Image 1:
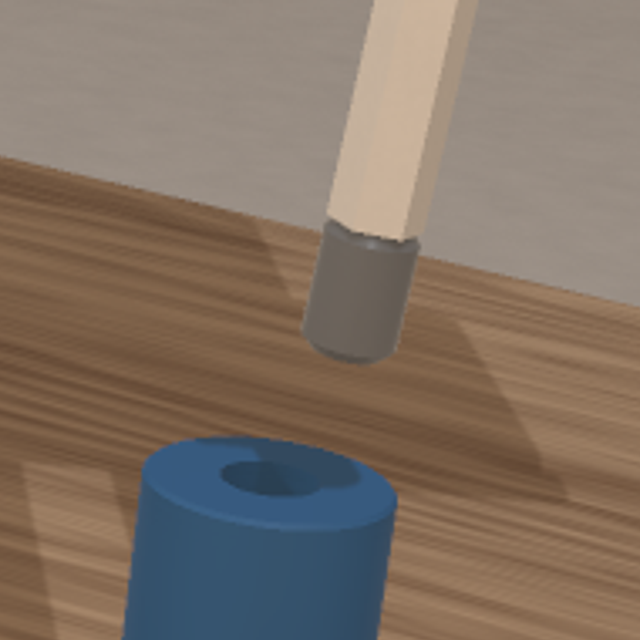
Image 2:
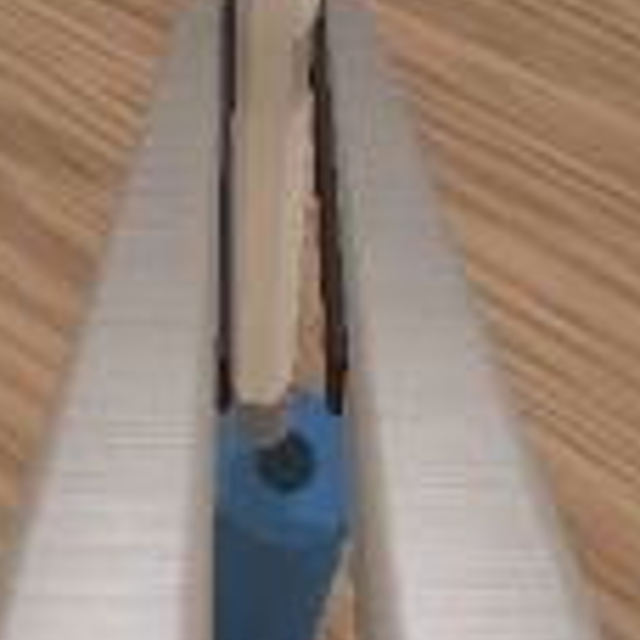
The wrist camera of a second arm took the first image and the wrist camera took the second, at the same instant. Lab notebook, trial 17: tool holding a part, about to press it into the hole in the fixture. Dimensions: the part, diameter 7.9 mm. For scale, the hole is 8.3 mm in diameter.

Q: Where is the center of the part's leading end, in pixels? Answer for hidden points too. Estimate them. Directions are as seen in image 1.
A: (345, 351)
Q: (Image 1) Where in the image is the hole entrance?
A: (270, 478)
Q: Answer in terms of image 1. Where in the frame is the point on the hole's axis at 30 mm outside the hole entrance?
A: (318, 117)
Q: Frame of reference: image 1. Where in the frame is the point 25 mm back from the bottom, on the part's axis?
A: (414, 51)
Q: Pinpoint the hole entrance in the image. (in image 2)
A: (285, 460)
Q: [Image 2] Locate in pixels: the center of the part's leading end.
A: (257, 422)
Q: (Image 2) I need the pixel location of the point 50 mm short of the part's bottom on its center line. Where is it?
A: (268, 167)
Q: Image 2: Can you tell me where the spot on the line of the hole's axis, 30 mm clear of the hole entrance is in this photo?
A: (314, 338)
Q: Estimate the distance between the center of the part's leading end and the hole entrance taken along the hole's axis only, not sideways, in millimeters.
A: 11.0 mm
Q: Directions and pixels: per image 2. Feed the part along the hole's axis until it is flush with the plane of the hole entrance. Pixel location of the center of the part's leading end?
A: (248, 464)
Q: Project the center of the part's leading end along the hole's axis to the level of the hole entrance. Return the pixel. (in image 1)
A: (328, 479)
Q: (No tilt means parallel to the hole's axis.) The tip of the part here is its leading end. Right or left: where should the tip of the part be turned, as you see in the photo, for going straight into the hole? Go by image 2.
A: left
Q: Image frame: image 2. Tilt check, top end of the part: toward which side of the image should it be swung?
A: Right
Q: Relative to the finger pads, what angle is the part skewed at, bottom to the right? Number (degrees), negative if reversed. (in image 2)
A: 0
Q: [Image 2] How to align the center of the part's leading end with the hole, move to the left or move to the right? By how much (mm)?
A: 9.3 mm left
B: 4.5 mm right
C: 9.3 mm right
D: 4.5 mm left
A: B
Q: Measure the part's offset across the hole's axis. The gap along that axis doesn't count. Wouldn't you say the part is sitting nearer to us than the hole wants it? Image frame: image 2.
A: Yes
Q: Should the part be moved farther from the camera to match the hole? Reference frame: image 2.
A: Yes
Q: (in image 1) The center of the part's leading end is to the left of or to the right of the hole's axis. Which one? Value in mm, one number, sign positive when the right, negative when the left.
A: +4.6
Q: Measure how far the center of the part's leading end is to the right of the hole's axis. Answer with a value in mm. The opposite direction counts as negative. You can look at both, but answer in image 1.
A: +4.6
